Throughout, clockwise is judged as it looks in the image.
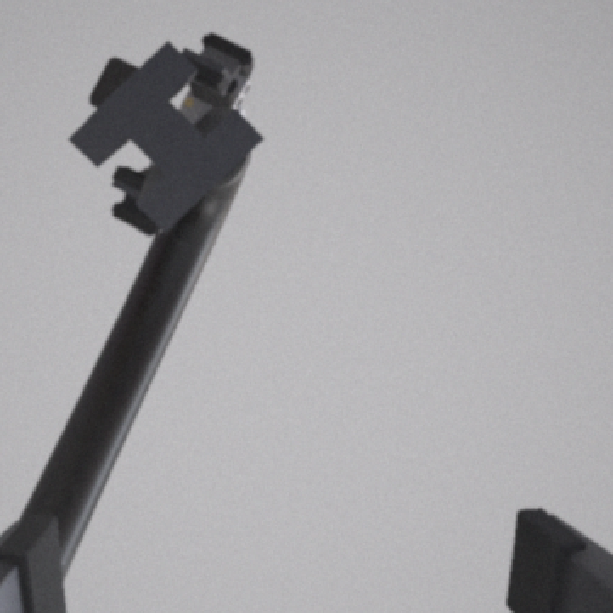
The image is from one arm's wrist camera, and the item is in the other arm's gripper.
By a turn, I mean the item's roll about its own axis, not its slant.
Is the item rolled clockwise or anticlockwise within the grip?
clockwise
